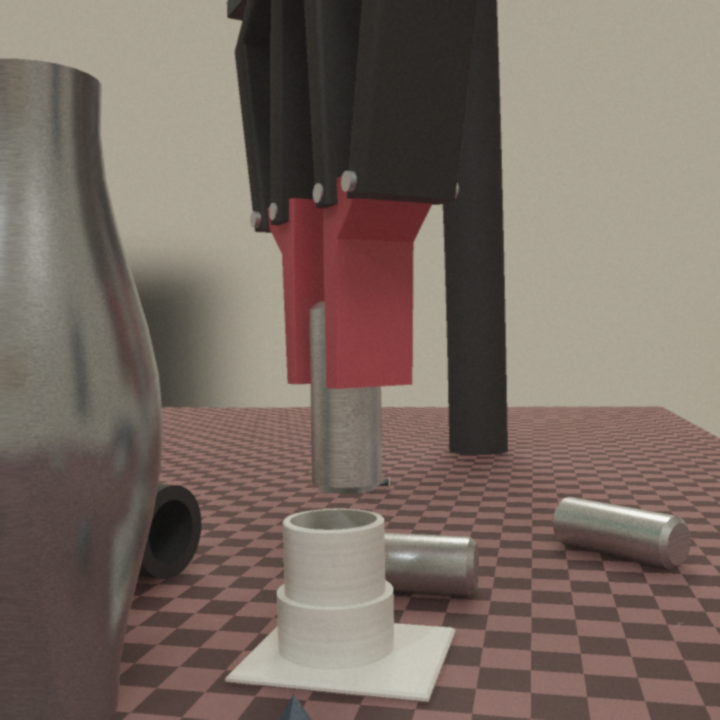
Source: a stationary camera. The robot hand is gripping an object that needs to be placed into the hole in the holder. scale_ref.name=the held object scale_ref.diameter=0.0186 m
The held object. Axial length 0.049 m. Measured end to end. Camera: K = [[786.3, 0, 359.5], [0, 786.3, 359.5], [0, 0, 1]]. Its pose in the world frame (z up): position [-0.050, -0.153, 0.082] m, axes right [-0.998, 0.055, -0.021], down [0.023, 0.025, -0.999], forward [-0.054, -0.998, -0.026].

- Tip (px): [347, 488]
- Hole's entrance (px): [333, 519]
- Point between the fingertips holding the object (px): [347, 384]
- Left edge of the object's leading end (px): [319, 489]
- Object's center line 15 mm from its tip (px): [346, 431]
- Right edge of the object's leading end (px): [374, 488]
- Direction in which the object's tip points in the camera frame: [0.01, 1.00, 0.02]
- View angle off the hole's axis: 77°
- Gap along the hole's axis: 8 mm
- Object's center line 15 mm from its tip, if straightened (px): [345, 432]
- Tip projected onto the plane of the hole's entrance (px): [347, 517]
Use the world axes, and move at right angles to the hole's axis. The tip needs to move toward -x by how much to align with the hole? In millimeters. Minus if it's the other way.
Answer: -4
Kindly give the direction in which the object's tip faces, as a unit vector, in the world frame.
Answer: [0.01, 0.01, -1.00]
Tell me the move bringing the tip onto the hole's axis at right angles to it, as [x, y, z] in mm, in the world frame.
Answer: [3.8, 1.6, 0.0]
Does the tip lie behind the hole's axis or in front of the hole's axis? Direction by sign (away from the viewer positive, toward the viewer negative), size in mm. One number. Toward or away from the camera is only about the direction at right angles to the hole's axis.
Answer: 2
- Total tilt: 1°
